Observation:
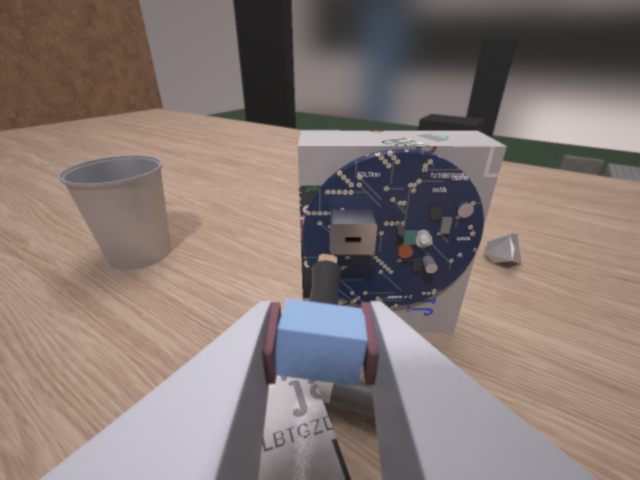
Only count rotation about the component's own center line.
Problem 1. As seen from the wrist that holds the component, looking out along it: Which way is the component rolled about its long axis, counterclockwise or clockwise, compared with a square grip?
Clockwise
